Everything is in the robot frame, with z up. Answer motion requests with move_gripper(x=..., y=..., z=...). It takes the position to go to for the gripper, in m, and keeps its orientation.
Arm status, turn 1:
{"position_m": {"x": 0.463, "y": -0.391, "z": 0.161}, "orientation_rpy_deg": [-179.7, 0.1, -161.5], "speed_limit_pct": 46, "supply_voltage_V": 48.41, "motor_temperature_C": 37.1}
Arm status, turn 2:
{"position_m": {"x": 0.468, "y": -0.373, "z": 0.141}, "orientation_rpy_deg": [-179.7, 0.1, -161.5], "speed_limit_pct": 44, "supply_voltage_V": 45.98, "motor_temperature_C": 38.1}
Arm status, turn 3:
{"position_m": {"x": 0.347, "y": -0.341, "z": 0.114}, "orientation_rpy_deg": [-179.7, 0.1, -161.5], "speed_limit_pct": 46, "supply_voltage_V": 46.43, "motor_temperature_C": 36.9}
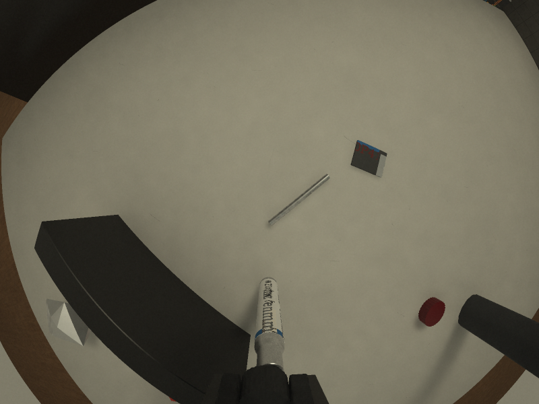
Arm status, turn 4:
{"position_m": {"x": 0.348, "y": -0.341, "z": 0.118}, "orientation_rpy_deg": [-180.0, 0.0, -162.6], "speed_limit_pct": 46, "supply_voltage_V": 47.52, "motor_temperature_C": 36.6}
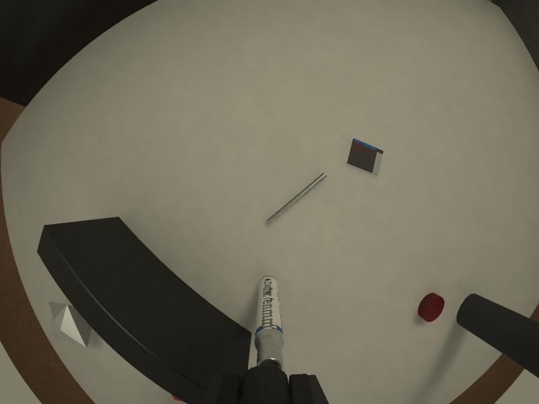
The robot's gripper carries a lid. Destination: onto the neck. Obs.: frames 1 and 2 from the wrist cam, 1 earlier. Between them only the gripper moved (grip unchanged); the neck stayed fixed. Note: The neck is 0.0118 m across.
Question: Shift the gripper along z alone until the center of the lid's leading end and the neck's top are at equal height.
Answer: move_gripper(x=0.348, y=-0.341, z=0.108)
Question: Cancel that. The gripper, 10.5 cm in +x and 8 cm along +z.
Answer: move_gripper(x=0.453, y=-0.341, z=0.198)
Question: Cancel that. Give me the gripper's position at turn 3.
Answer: {"x": 0.347, "y": -0.341, "z": 0.114}
